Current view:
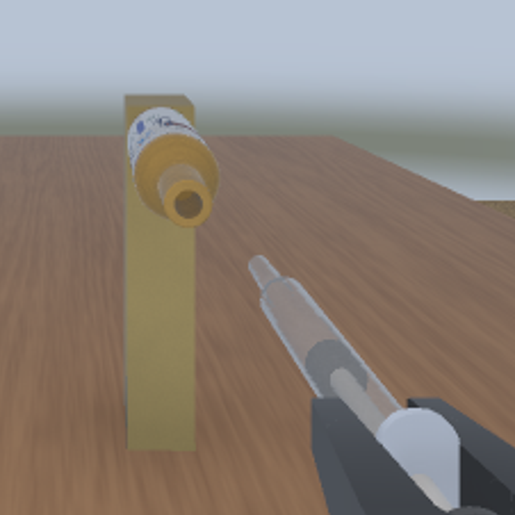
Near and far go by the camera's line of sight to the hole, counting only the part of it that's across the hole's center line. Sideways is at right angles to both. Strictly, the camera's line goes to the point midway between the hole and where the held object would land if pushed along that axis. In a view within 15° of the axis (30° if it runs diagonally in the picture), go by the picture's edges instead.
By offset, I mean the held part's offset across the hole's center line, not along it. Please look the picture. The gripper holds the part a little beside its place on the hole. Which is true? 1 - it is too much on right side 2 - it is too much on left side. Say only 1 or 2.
1
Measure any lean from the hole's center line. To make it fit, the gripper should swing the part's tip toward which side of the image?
Right
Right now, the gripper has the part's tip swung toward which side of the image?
Left
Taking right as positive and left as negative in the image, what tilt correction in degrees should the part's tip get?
2°
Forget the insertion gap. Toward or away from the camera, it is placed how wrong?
Too far away from the camera
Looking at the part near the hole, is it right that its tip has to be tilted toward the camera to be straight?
No
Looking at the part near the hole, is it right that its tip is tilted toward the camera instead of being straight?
Yes
